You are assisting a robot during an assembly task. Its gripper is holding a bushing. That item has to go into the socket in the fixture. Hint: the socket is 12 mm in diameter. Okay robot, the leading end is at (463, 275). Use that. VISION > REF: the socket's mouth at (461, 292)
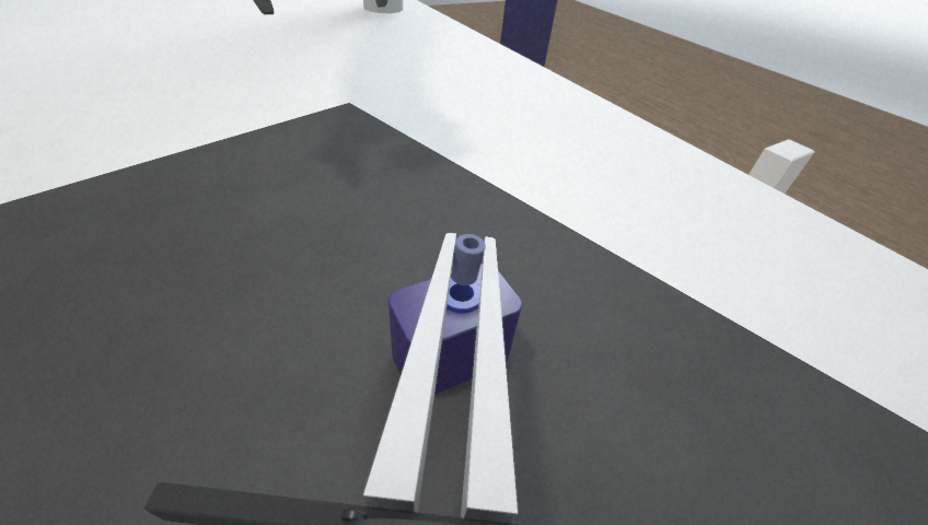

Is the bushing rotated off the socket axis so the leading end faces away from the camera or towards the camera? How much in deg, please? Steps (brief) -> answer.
If it were straight, the bushing would be seen about 45° from end-on
It's seen about 45° from end-on
Its rear end leans 45 - 45 = 0°
=> 0°
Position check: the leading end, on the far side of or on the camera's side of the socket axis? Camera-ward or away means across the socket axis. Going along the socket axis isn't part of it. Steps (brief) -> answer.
Leading end at (463, 275), socket at (461, 292)
Gap along the axis ≈ 24.8 mm
Pushed straight in, it lands at (459, 313)
Its miss has a component of 21.1 px towards the camera
Scale that way ≈ 1.61 px/mm
Offset = 21.1 / 1.61 = 13.1 mm
=> camera's side
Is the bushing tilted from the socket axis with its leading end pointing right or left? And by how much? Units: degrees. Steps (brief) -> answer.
Leading end at (463, 275)
10 mm back along its center line: (467, 257)
If it were straight, that would be at (465, 257)
The difference has a component of 2.0 px right
At about 2.5 px/mm, that's 2.0 / 2.5 = 0.8 mm
Its rear end leans asin(0.8 / 10) = 5° that way, so its leading end points left
=> left, 5°
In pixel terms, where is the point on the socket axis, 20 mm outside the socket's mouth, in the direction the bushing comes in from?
(464, 262)
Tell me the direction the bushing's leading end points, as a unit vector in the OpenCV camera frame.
[-0.16, 0.71, 0.69]
